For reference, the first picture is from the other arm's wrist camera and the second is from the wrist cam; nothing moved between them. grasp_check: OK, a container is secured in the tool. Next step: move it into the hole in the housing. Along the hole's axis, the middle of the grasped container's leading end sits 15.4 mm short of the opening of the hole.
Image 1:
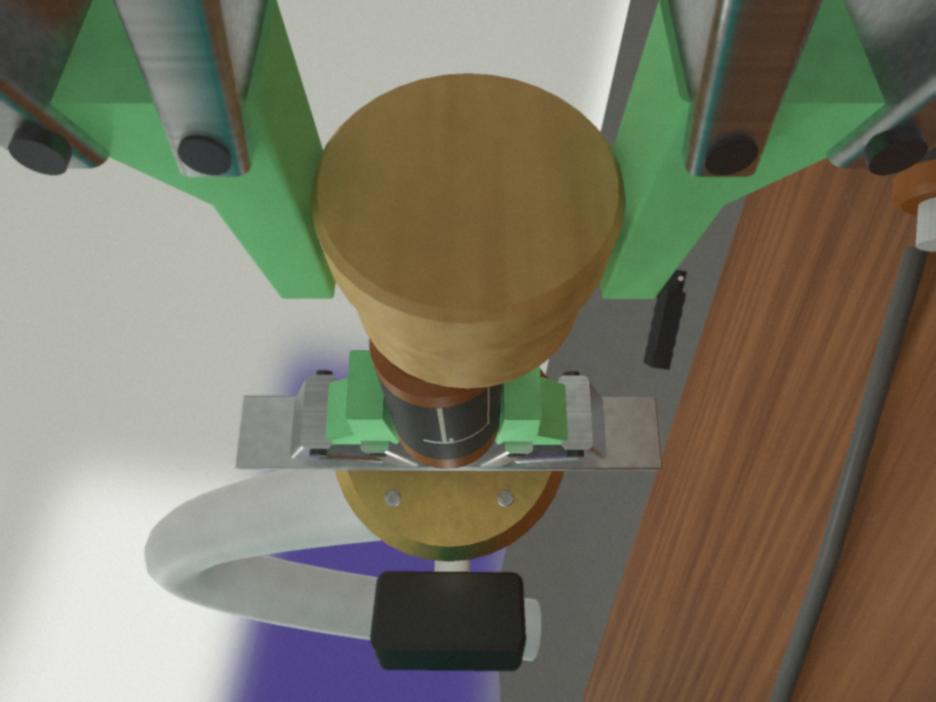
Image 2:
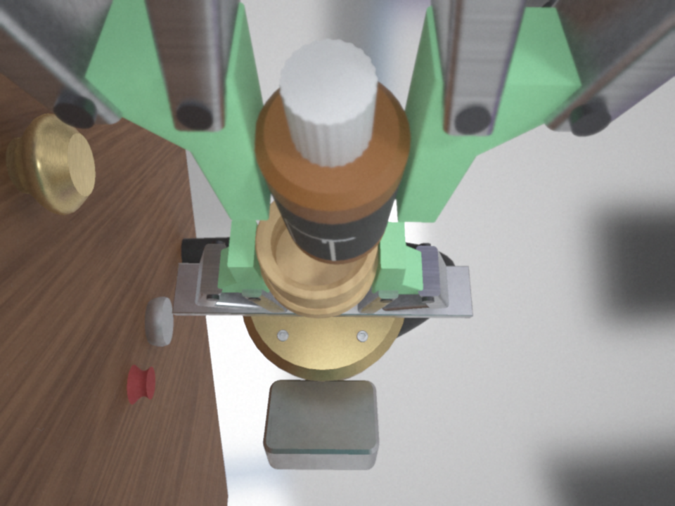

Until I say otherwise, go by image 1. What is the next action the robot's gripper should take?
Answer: Swing the container's back end 4.4° further from the camera, pivoting on its leading end. Move the container 6 mm to the right. Then guide it straight in.

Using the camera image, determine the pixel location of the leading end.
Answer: (435, 330)

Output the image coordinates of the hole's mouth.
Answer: (467, 285)

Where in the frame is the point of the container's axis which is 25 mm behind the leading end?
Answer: (444, 391)

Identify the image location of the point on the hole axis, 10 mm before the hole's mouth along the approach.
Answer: (467, 315)

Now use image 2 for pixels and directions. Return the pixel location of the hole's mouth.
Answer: (316, 238)

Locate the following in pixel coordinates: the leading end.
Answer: (337, 217)

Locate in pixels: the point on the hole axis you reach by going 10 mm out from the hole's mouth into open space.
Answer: (314, 225)

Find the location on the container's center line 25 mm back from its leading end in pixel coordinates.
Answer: (334, 176)

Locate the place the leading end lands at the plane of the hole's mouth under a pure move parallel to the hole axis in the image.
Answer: (336, 238)

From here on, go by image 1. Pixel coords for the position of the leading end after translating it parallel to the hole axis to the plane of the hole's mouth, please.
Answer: (431, 285)
